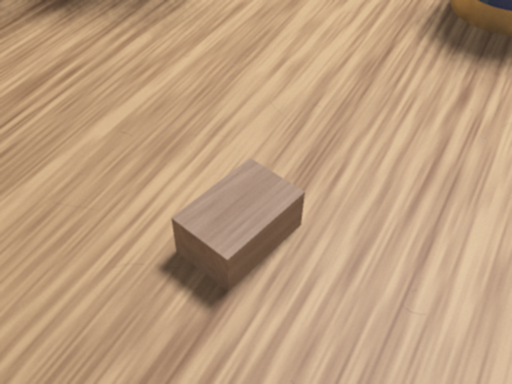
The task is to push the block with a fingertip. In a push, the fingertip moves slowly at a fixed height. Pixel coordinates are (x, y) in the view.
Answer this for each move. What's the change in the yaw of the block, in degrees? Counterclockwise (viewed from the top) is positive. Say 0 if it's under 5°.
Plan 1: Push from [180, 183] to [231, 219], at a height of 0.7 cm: 0
